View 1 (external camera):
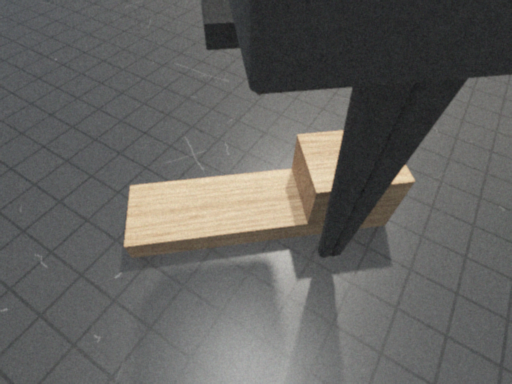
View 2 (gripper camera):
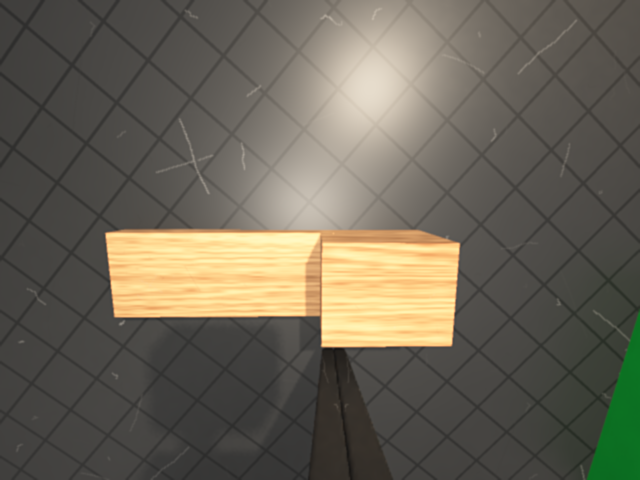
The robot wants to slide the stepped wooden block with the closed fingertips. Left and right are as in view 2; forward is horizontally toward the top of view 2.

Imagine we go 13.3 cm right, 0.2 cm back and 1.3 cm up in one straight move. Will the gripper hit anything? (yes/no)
no
